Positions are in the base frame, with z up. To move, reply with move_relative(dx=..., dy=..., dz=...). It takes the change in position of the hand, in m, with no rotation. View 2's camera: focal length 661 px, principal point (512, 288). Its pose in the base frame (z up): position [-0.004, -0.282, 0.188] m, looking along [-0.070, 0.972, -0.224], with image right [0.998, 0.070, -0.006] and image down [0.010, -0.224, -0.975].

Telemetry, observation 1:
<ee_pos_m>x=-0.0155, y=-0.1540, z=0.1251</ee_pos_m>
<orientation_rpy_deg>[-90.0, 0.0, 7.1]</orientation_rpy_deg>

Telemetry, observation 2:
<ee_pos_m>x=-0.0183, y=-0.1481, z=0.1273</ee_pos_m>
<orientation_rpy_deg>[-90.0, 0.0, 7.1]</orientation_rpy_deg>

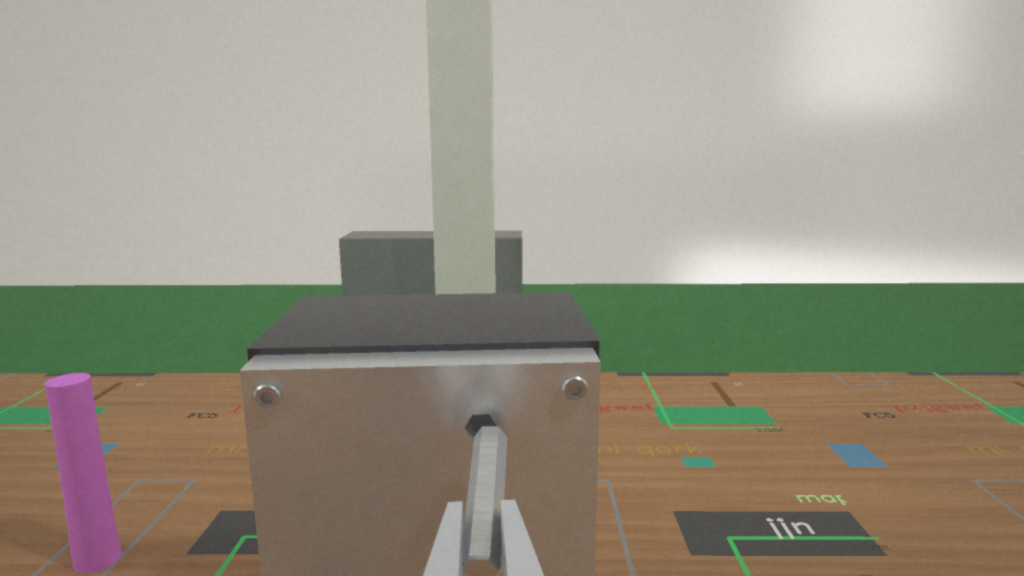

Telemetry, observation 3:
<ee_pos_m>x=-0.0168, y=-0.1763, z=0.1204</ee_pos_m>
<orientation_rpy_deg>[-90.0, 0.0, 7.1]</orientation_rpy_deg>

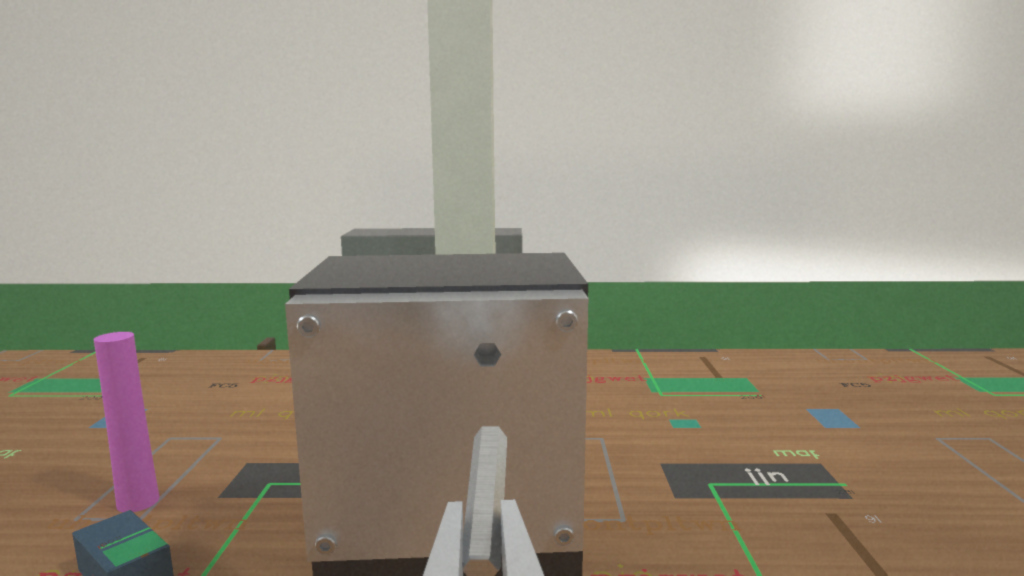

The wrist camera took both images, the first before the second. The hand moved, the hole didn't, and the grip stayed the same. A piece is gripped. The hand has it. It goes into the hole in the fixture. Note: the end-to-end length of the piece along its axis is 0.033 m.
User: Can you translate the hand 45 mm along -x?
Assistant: move_relative(dx=-0.0450, dy=0.0000, dz=0.0000)
